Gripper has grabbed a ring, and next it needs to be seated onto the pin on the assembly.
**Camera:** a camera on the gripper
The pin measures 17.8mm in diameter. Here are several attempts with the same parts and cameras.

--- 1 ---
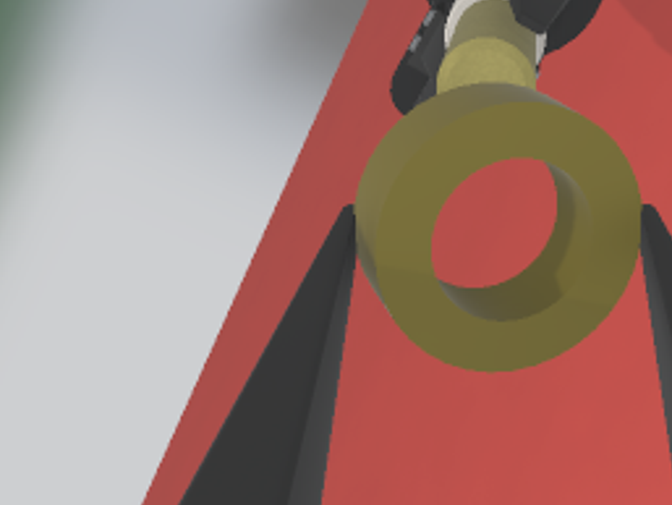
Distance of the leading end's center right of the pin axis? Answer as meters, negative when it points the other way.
0.0004
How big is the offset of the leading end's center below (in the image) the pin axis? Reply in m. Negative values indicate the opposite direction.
0.0160
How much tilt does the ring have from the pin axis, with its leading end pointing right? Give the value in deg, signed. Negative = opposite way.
-21.2
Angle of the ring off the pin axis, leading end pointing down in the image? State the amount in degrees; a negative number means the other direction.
0.0
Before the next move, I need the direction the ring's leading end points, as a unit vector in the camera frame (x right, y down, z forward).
[-0.31, -0.29, 0.91]

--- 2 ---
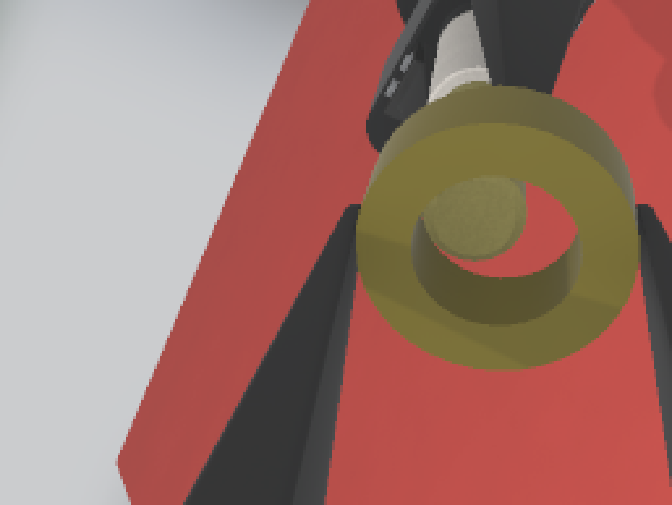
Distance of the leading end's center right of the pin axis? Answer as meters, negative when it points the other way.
0.0044
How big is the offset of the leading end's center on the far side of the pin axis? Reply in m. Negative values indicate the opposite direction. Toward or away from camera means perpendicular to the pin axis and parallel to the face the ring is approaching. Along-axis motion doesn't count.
-0.0038
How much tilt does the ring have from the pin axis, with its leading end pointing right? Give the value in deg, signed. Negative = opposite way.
3.1
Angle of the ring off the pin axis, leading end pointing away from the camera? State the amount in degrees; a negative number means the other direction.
-5.1
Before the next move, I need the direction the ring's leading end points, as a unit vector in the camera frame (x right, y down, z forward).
[0.08, -0.46, 0.89]

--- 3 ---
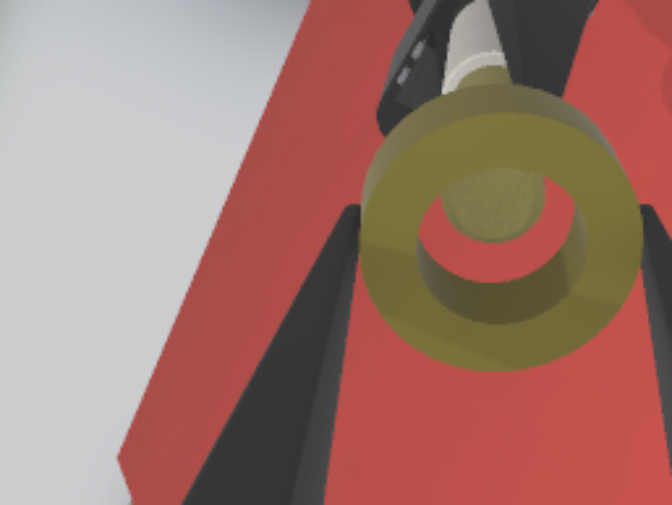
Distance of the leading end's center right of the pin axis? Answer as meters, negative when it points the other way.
0.0002
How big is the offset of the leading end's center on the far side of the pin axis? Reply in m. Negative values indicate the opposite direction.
-0.0001
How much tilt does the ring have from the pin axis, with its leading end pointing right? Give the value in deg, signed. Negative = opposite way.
-5.1
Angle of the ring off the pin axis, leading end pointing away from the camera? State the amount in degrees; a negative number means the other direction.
-0.4
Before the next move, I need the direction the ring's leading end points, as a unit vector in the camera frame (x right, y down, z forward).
[-0.07, -0.38, 0.92]

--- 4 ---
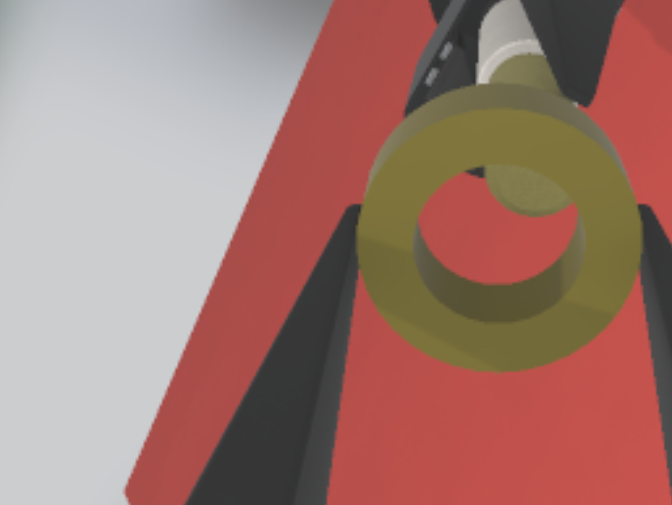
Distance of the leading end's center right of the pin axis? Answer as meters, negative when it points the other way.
-0.0068
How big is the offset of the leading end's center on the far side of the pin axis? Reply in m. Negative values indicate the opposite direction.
0.0030
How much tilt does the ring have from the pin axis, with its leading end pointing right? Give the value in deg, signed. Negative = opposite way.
-0.9
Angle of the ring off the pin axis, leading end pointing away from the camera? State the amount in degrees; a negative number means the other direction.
-0.5
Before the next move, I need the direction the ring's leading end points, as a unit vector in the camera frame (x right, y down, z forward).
[0.00, -0.35, 0.94]

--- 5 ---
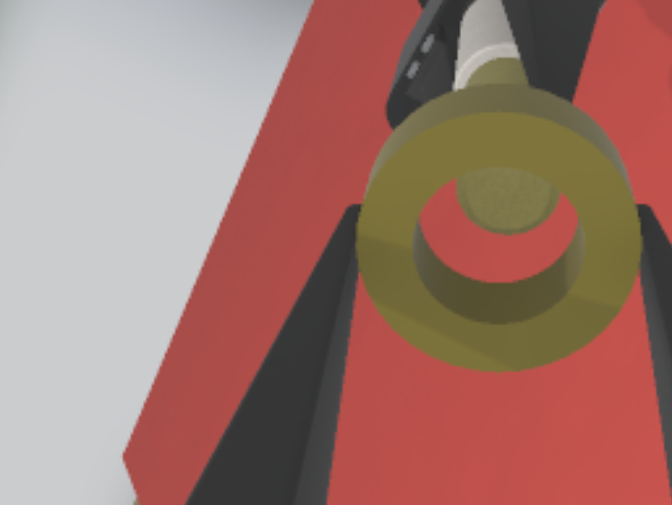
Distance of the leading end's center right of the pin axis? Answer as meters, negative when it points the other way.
-0.0017
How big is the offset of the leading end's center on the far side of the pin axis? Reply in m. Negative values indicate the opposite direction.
0.0018
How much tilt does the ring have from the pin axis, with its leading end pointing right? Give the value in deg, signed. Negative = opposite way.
0.1
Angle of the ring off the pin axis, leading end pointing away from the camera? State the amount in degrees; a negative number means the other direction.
0.0
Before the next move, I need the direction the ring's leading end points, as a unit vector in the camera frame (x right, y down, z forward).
[0.02, -0.38, 0.93]

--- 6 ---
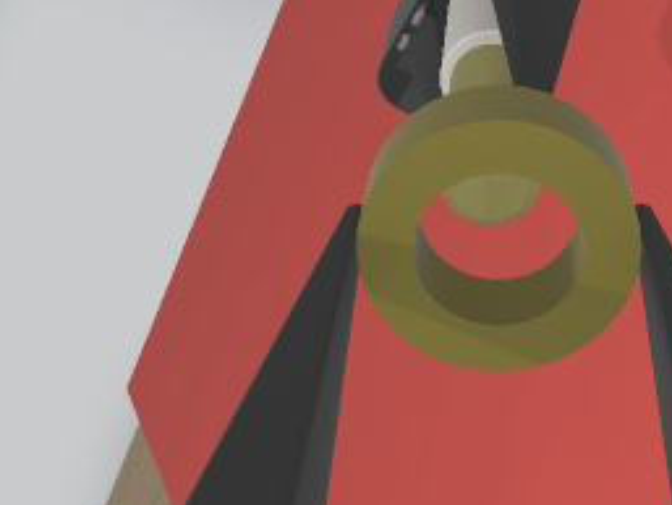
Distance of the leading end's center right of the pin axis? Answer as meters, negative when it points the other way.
0.0014
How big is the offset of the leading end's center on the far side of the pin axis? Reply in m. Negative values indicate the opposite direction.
-0.0026
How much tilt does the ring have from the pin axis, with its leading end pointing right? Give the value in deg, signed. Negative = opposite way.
0.0
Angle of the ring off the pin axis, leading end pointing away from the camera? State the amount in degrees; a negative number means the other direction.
0.0
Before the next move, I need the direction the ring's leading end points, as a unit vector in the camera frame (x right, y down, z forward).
[0.02, -0.44, 0.90]

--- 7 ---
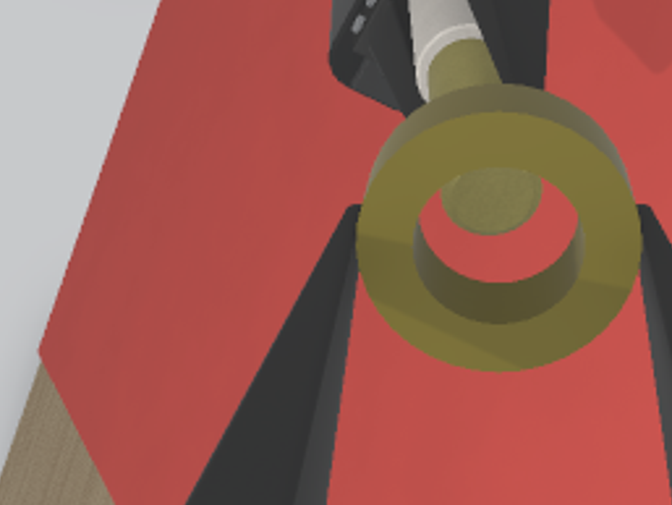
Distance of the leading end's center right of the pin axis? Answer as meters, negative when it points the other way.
0.0005
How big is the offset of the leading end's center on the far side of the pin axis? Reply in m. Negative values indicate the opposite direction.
-0.0030
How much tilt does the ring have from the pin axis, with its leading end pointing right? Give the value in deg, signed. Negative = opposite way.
4.3
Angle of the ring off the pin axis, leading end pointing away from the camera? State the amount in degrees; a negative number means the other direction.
8.2
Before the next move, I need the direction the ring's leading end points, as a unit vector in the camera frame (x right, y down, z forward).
[0.02, -0.38, 0.93]

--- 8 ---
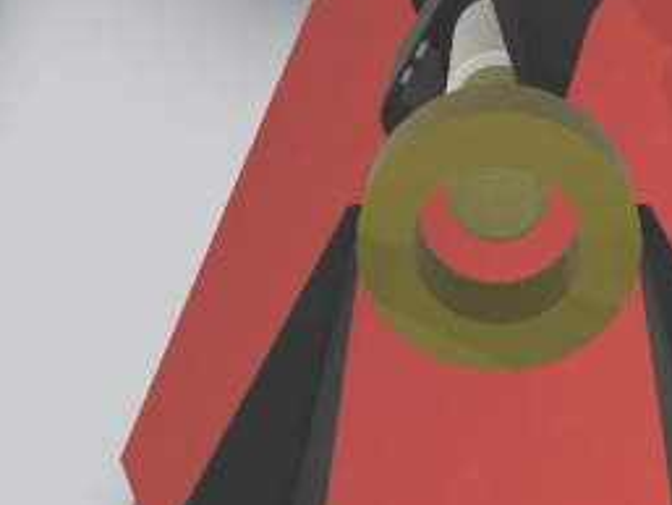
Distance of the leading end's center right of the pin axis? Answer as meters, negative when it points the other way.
0.0000
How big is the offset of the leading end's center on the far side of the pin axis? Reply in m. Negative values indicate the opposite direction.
0.0000
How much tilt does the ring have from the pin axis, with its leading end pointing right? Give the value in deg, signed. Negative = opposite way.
0.0
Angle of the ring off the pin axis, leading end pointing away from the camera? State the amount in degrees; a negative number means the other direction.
0.0
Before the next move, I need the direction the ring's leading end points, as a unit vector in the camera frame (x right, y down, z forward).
[0.02, -0.38, 0.93]
